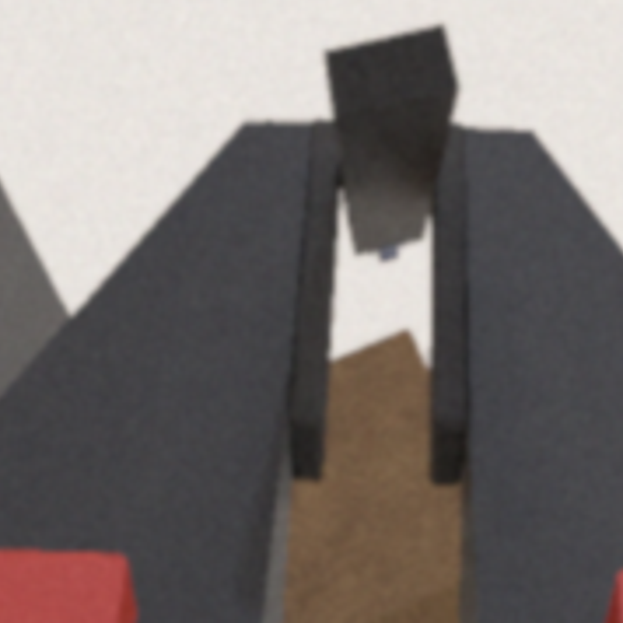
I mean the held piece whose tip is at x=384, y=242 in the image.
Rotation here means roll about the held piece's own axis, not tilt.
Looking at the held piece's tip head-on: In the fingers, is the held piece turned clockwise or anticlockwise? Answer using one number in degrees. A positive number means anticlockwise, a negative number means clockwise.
-15
